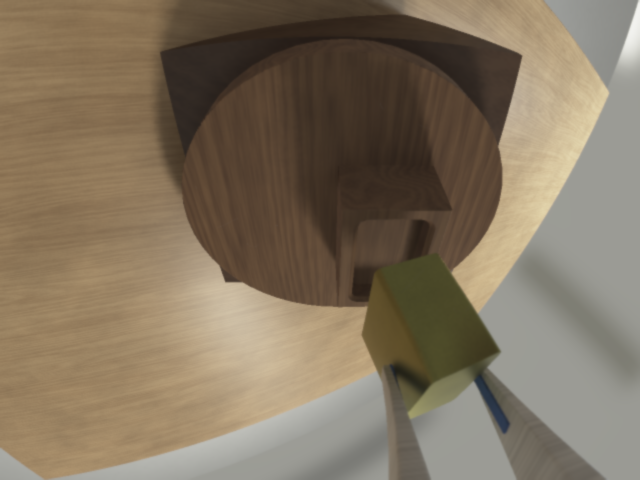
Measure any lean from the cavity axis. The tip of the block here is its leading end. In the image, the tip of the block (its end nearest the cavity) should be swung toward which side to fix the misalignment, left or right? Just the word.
right
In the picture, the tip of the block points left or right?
left
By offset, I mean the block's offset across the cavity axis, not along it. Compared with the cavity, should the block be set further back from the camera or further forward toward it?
Further back
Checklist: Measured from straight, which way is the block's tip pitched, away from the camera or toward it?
The tip is pitched 4.9° toward the camera.
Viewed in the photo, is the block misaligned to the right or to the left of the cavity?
Right
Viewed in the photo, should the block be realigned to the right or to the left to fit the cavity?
Left
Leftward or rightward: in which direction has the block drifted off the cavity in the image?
Rightward
